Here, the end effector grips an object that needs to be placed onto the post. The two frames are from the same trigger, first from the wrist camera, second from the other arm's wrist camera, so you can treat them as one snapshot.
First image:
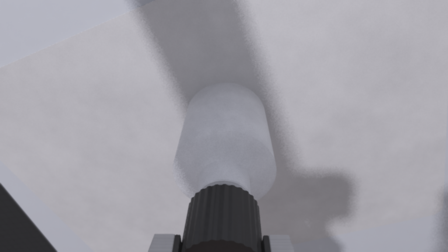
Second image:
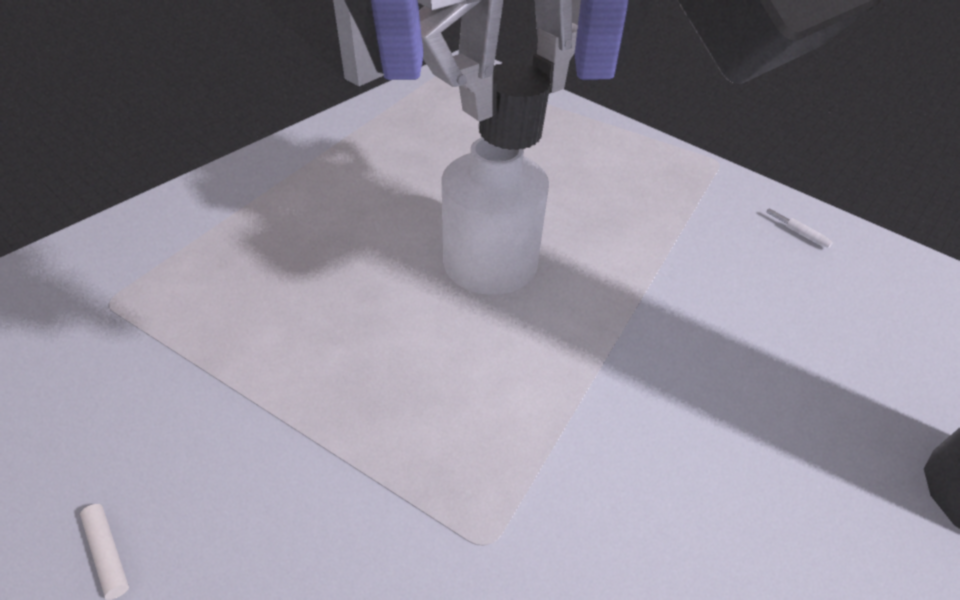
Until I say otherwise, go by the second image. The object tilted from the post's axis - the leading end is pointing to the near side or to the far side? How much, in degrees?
Far side, 1 degree
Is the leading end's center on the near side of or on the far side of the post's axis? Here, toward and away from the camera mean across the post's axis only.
Near side
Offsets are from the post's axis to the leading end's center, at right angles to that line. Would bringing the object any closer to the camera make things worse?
Yes
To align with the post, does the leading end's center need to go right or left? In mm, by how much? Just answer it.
Left, 6.6 mm
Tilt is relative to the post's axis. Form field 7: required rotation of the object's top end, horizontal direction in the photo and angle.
Left, 2°
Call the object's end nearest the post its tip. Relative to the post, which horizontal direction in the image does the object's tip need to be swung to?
Right
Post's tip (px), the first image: x=223, y=200
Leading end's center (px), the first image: x=223, y=210
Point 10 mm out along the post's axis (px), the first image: x=223, y=214
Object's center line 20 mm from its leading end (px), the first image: x=222, y=246
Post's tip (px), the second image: x=497, y=148
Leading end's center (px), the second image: x=510, y=131
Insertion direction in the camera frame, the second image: [-0.03, 0.68, 0.73]
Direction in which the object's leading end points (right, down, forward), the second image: [-0.07, 0.66, 0.75]
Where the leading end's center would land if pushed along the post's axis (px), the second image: x=508, y=157
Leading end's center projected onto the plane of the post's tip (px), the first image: x=224, y=186
